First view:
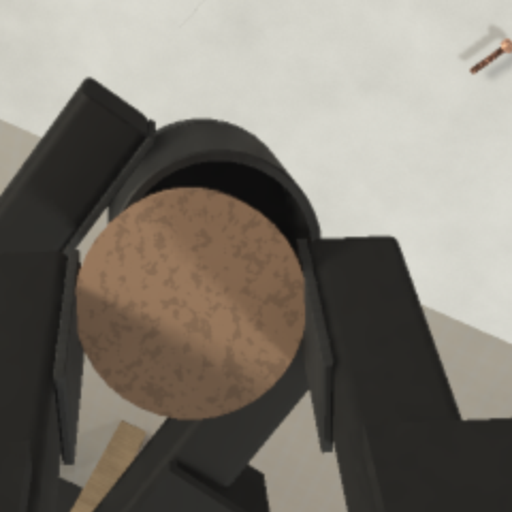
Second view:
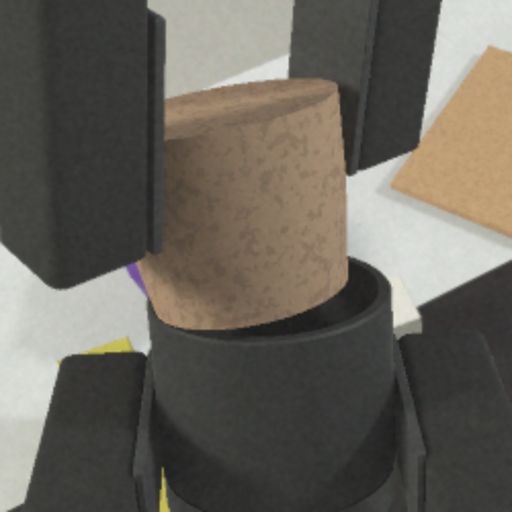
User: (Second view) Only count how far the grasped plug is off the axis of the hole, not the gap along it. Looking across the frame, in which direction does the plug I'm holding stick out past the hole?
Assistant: To the left.
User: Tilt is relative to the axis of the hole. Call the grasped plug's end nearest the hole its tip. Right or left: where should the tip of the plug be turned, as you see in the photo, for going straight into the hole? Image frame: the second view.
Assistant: left
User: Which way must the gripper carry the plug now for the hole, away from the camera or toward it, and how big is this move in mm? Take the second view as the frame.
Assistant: Away from the camera, 4.7 mm.
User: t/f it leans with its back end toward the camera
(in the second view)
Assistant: false
